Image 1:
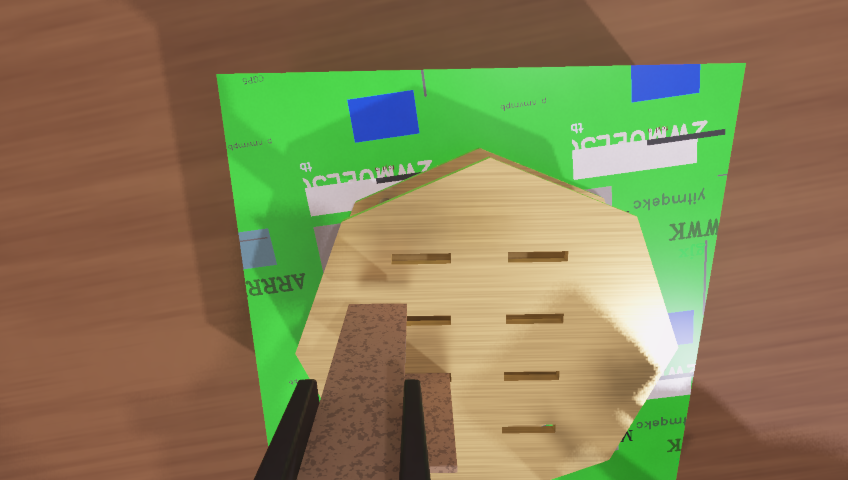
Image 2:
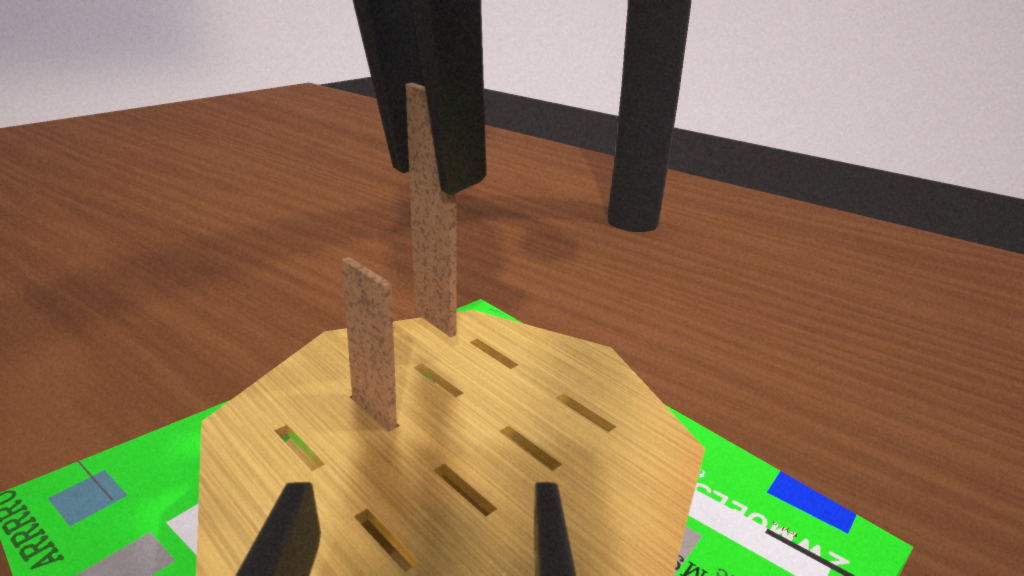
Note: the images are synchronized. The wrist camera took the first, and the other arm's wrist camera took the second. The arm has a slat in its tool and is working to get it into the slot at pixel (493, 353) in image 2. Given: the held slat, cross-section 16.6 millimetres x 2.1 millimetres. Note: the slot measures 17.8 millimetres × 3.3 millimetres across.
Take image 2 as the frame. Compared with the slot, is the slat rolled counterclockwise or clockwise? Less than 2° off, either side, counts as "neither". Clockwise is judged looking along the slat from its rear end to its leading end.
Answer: neither
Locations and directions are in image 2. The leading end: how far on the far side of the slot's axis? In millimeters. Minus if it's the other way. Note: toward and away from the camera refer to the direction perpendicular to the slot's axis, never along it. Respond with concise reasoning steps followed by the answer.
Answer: Image 2: leading end at (435,323), slot at (493,353)
Image 1: leading end at (378,306), slot at (420,258)
Let g be the gap along the axis, d the offset away from image 2's camera, and s the offset to the right in image 2
s ≈ -16.7 mm
In image 2 it looks 7.5 mm out along the axis: 0.83 g + 0.55 d + 0.03 s = 7.5
In image 1 it looks 14.1 mm out along the axis: 0.33 g - 0.58 d - 0.74 s = 14.1
Solving: g = 8.4 mm, d = 1.8 mm
Final answer: 1.8
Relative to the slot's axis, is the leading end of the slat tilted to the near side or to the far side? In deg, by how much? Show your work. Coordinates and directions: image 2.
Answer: Leading end at (435,323)
50 mm back along its center line: (431,153)
If it were straight, that would be at (435,150)
The difference has a component of 2.3 px to the near side
At about 1.18 px/mm, that's 2.3 / 1.18 = 1.9 mm
Its rear end leans asin(1.9 / 50) = 2° that way, so its leading end points to the far side
Final answer: 2° to the far side
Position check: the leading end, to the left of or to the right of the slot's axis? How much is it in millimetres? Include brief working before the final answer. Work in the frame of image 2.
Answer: Leading end at (435,323), slot at (493,353)
Gap along the axis ≈ 8.4 mm
Pushed straight in, it lands at (435,348)
Its miss has a component of 58.1 px left
Scale that way ≈ 3.47 px/mm
Offset = 58.1 / 3.47 = 16.7 mm
Final answer: 16.7 mm left
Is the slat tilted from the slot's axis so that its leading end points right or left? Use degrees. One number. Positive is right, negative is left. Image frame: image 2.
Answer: 1
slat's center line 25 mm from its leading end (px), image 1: (370,355)
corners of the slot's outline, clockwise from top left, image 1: (390,254), (450,253), (450,263), (391,264)
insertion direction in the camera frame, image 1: [0.00, -0.29, 0.96]
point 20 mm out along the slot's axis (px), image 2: (496,292)
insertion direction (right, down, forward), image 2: [-0.05, 0.88, 0.47]
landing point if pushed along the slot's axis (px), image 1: (380,295)
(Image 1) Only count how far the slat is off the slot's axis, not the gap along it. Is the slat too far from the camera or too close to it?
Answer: Too far from the camera, by 13.3 mm.
